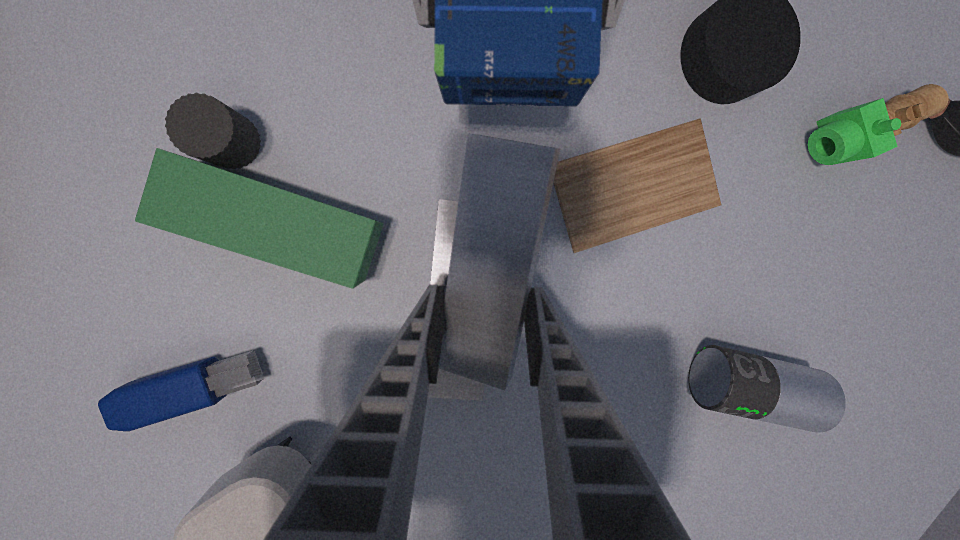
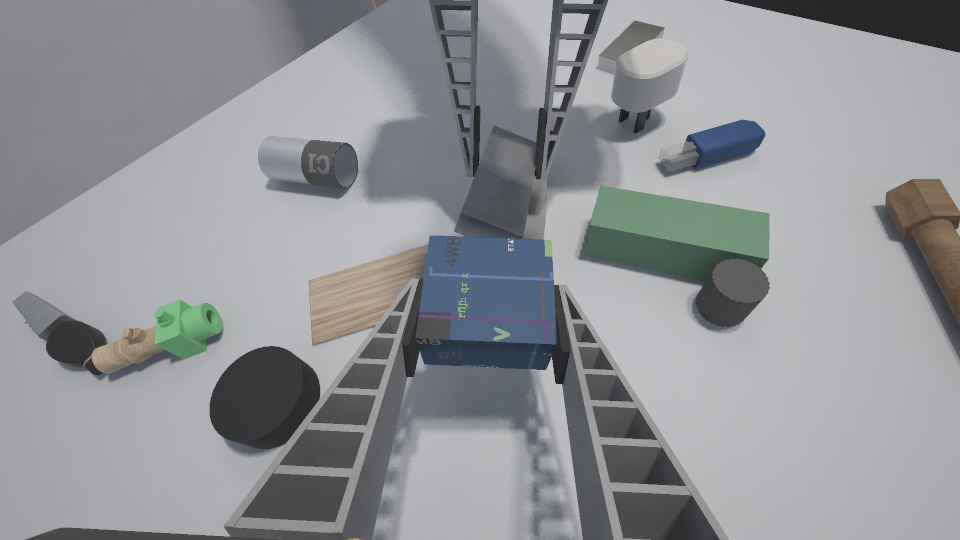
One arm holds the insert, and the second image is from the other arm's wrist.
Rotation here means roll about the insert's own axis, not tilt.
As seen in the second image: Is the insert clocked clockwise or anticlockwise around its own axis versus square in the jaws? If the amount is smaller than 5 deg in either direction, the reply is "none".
Clockwise
